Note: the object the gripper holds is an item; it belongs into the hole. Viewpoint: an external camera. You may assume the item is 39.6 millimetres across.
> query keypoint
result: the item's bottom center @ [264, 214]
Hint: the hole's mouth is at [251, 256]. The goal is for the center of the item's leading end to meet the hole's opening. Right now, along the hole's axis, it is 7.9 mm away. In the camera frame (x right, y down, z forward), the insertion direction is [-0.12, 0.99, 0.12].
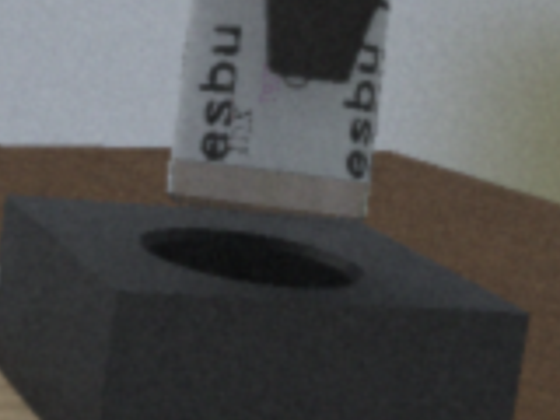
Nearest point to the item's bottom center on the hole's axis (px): [256, 217]
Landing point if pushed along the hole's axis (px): [258, 253]

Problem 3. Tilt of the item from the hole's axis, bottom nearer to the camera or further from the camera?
Nearer

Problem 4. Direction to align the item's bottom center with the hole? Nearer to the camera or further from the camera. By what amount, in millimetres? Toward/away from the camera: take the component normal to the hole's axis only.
Hard to tell from this view: probably between 11.0 mm nearer and 3.0 mm further. I'd look again from closer, or from another side.
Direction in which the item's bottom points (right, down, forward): [-0.13, 0.99, -0.07]
